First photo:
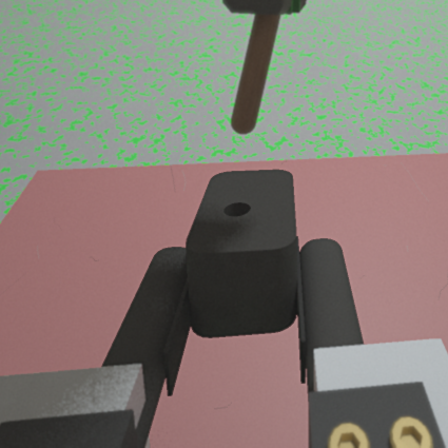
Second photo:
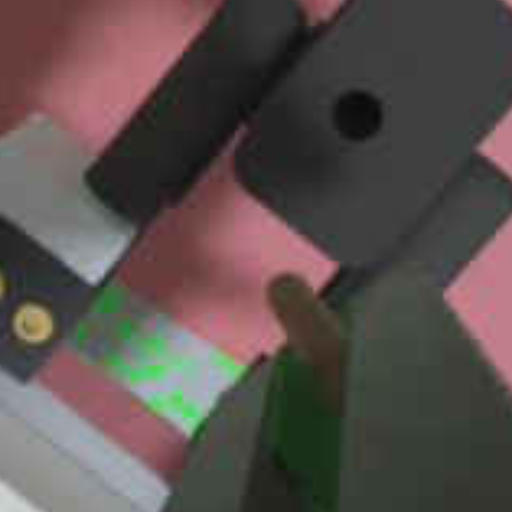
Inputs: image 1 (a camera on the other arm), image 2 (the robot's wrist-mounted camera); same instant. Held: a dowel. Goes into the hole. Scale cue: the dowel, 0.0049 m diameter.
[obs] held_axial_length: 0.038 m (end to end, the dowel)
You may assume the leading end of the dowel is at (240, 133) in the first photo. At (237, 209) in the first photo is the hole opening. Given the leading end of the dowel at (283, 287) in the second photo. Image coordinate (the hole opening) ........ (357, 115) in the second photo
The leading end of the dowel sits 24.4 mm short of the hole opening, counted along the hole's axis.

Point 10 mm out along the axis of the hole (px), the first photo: (235, 170)
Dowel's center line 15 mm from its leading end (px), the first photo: (258, 57)
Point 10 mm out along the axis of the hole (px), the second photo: (356, 131)
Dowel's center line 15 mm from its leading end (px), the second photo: (316, 337)
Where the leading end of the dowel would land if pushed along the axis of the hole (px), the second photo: (296, 228)
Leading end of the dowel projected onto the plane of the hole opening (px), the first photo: (244, 249)
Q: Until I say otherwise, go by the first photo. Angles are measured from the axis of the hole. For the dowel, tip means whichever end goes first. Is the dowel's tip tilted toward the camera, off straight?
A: Yes.
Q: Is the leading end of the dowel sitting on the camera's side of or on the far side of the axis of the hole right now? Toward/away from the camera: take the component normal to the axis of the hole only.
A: Camera's side
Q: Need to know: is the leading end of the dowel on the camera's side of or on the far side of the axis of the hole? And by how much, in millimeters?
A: 16.0 mm to the camera's side
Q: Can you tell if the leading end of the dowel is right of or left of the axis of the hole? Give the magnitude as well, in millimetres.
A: 1.3 mm right
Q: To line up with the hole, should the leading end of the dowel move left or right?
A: Left
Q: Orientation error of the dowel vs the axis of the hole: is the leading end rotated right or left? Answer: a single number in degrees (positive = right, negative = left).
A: -14
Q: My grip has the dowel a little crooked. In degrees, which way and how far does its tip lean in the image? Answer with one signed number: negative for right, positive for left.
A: 14°
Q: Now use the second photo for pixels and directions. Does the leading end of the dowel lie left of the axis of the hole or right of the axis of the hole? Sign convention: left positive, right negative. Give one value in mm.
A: 7.5
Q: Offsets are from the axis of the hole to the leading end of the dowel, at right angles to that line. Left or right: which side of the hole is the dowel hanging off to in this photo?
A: left
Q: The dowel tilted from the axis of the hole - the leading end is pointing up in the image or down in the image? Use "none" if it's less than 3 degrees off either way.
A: none
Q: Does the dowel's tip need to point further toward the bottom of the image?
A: Yes
